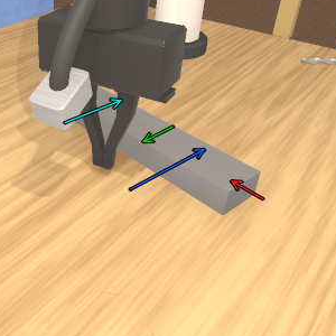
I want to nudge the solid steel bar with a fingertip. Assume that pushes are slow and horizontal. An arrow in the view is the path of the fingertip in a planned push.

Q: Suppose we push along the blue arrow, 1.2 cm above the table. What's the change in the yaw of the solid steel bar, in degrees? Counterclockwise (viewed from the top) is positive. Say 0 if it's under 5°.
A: 27
